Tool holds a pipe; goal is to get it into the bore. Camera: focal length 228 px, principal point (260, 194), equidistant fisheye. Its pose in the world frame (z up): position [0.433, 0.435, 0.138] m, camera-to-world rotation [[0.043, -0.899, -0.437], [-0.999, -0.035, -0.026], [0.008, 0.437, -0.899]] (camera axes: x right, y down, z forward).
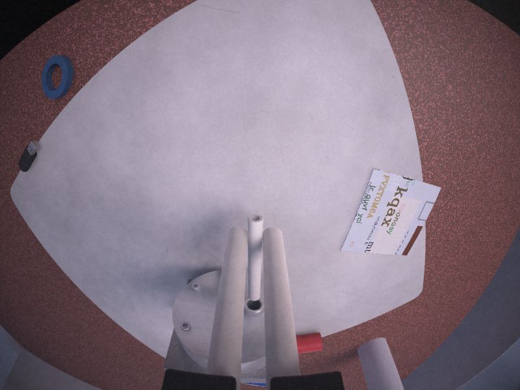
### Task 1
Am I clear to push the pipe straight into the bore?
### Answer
No. Move the pipe 6.4 mm toward the viewer. Then push it straight in.
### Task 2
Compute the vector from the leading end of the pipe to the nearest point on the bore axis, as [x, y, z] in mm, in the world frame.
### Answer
[0.0, 0.0, 6.4]
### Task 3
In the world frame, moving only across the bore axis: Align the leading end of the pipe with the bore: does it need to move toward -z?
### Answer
No
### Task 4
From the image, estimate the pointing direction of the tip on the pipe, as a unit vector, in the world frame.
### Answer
[-1.00, -0.02, -0.02]
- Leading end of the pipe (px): (254, 296)
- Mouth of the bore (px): (254, 303)
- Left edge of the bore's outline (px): (247, 303)
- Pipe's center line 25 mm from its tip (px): (254, 272)
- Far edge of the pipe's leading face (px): (254, 291)
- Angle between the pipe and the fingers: 90 degrees
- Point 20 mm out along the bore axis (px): (254, 284)
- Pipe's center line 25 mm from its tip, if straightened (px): (255, 271)
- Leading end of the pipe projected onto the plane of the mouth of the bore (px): (254, 296)
